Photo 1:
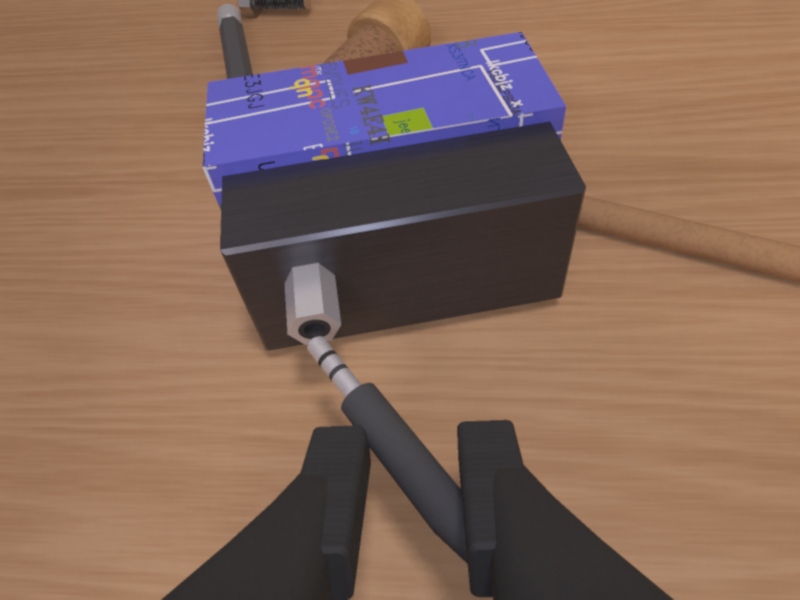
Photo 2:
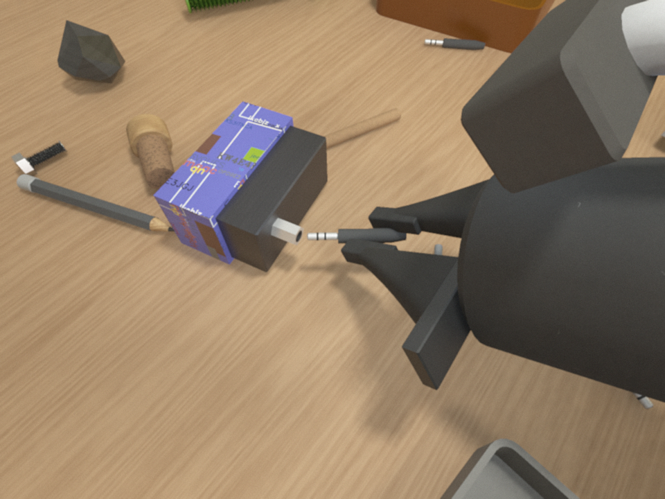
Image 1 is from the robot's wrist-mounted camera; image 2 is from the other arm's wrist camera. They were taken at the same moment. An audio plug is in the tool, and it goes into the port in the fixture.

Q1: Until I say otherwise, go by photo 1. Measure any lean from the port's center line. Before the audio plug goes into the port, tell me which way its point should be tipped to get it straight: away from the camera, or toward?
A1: Toward
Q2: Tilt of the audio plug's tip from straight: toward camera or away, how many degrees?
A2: Away, 3.7°
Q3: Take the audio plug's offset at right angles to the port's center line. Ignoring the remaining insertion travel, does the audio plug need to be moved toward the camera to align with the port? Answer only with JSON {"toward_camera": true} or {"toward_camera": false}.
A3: {"toward_camera": false}
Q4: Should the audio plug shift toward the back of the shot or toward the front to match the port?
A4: Toward the back
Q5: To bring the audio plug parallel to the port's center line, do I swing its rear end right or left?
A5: left
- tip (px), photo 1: [314, 342]
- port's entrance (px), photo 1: [314, 329]
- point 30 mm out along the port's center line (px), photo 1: [329, 488]
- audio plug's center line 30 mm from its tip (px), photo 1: [418, 473]
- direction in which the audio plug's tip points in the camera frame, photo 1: [-0.59, -0.61, 0.54]
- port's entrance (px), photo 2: [298, 236]
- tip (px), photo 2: [307, 236]
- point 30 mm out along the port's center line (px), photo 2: [358, 260]
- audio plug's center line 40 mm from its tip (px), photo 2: [395, 235]
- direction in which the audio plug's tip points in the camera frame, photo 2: [-1.00, 0.01, 0.01]
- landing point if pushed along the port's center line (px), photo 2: [298, 233]
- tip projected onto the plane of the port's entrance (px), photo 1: [312, 321]
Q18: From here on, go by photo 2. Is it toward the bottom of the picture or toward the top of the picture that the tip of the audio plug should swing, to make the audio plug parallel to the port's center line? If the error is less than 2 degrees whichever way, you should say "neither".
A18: up
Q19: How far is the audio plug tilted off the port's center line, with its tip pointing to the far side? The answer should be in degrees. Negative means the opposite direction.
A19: -14.1
